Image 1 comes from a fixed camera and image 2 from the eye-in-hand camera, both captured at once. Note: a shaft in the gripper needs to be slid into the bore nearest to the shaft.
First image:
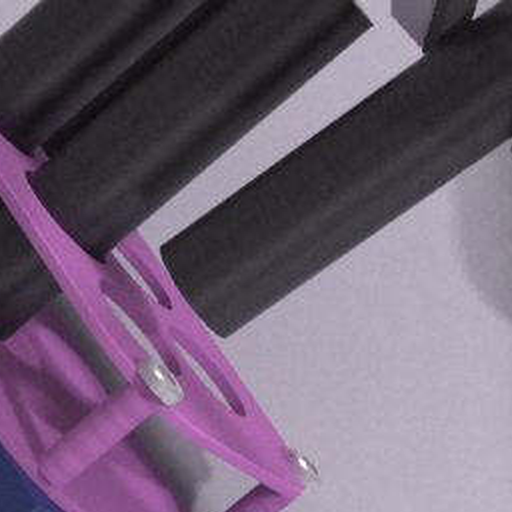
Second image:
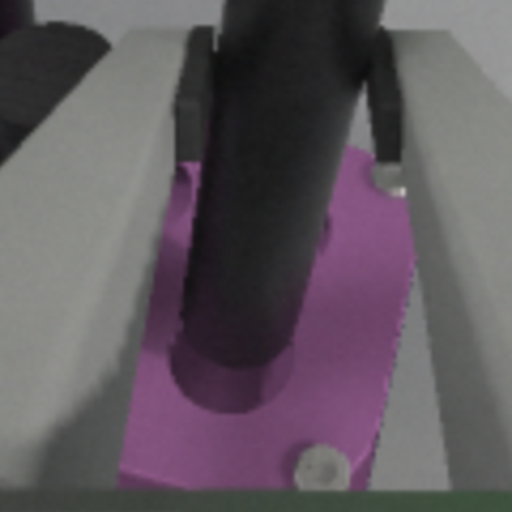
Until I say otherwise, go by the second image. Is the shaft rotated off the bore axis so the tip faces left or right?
Left
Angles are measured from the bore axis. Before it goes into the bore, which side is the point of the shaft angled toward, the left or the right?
It's angled toward the left.
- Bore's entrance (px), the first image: [140, 327]
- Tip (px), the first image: [193, 292]
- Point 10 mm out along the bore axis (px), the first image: [197, 279]
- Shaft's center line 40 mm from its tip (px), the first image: [444, 113]
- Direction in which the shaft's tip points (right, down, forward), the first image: [-0.79, 0.55, 0.26]
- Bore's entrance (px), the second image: [231, 353]
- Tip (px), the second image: [239, 313]
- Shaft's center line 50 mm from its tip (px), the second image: [293, 52]
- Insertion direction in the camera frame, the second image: [-0.05, 0.74, 0.67]
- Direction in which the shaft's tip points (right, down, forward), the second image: [-0.14, 0.72, 0.68]
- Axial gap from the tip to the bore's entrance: 8.4 mm
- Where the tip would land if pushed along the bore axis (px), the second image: [237, 347]
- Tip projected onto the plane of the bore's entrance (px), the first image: [145, 332]
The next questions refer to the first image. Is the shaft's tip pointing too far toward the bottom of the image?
No
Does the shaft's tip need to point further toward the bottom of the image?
Yes
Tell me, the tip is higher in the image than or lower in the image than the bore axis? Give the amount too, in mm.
Lower, 1.0 mm
